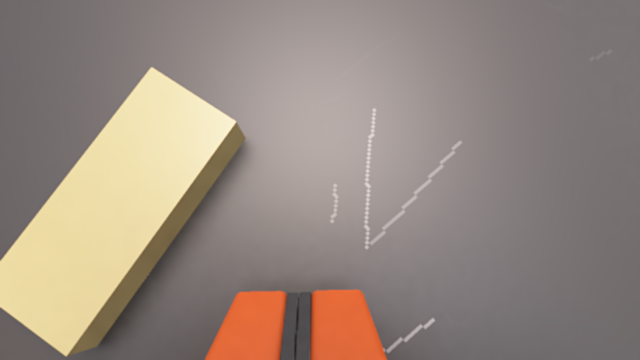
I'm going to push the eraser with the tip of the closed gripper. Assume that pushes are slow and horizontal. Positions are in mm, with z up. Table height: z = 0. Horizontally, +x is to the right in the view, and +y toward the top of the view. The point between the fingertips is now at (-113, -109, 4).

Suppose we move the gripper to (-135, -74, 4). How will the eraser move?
It slides, and turns counterclockwise by about 30° (seen from above).
